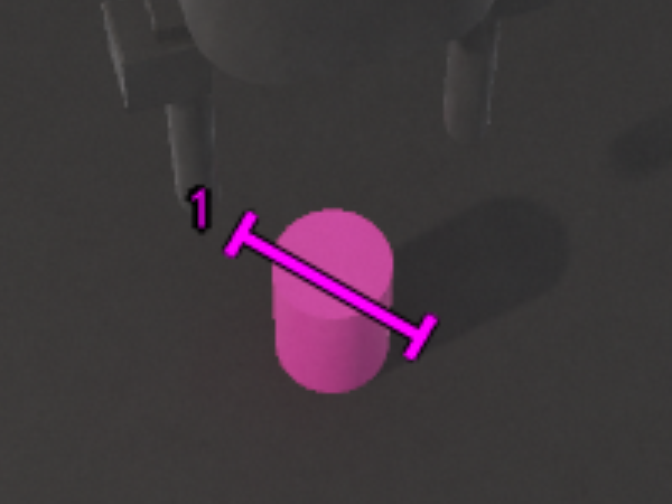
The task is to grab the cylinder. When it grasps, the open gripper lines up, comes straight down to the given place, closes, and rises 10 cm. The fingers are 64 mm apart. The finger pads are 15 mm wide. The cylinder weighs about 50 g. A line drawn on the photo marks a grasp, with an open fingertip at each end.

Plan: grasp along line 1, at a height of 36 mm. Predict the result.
It's held firmly, and lifts cleanly.
